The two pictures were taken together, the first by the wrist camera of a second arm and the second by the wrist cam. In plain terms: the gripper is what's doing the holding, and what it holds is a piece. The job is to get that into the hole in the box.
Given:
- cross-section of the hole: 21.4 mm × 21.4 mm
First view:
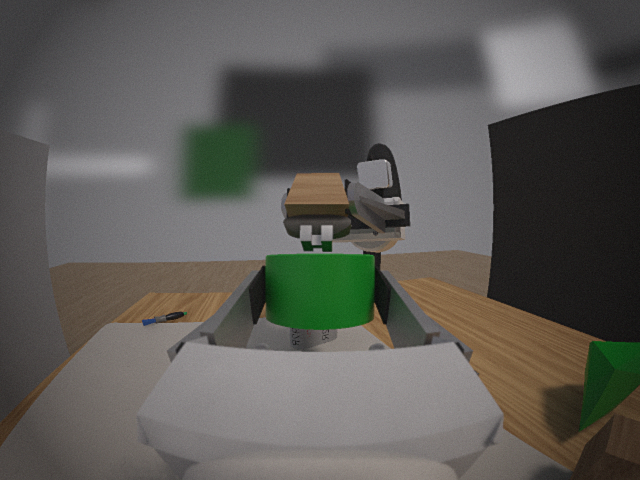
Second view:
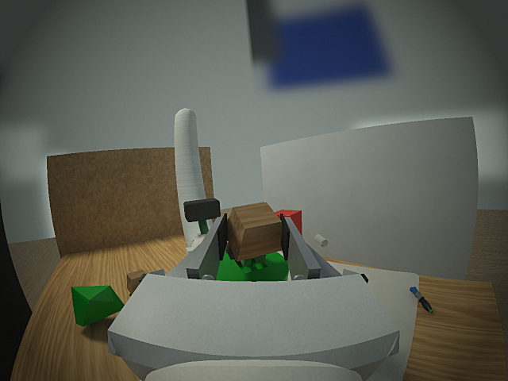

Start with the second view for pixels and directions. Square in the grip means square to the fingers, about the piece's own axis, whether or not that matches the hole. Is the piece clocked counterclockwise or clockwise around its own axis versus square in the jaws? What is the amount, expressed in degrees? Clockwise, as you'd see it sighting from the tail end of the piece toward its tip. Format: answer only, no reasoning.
23° counterclockwise
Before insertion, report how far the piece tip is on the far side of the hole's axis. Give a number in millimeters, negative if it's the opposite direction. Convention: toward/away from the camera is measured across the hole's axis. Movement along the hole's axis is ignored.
1.8
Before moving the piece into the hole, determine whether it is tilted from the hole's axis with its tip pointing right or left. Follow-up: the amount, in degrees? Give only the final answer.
6° left
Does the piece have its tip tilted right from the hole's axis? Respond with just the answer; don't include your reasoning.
no
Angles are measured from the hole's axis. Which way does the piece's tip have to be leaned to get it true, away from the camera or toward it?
Toward
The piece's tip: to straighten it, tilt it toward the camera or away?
Toward, by 16°.
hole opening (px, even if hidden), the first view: (317, 255)
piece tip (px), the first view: (317, 246)
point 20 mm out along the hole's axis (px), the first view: (317, 223)
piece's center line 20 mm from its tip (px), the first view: (317, 217)
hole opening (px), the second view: (250, 263)
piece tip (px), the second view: (249, 256)
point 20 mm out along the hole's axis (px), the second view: (250, 243)
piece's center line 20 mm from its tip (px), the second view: (252, 240)
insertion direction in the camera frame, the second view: [-0.01, 0.97, 0.25]
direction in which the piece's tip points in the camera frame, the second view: [-0.12, 0.86, 0.50]
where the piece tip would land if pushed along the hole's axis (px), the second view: (249, 262)
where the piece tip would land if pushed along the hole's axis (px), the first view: (317, 255)
